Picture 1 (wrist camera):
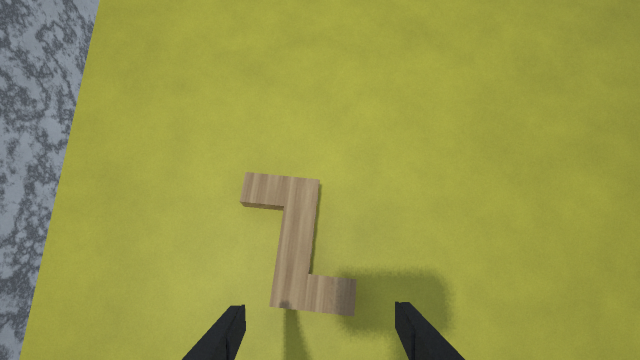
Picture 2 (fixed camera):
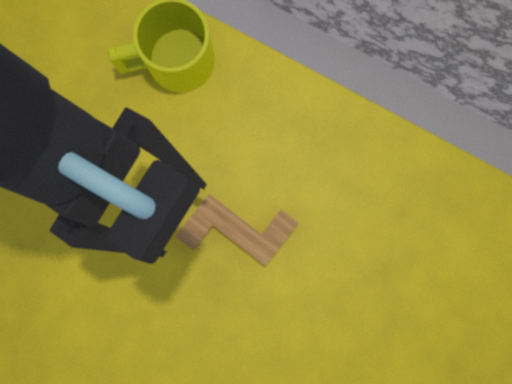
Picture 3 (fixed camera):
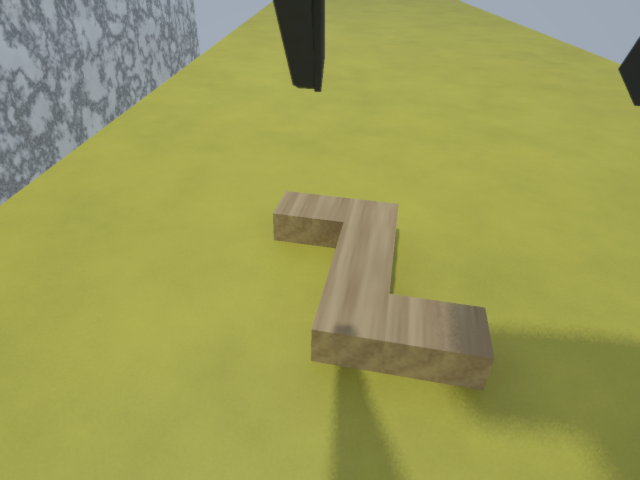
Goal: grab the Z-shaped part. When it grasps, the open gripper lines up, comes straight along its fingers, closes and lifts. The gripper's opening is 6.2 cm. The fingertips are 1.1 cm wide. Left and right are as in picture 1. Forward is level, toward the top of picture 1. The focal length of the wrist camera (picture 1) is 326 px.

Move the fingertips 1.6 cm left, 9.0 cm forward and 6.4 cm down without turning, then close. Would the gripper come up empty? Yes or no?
Yes

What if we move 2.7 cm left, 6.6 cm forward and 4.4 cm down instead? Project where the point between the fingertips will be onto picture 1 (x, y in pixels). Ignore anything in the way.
[275, 195]

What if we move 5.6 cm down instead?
[320, 309]
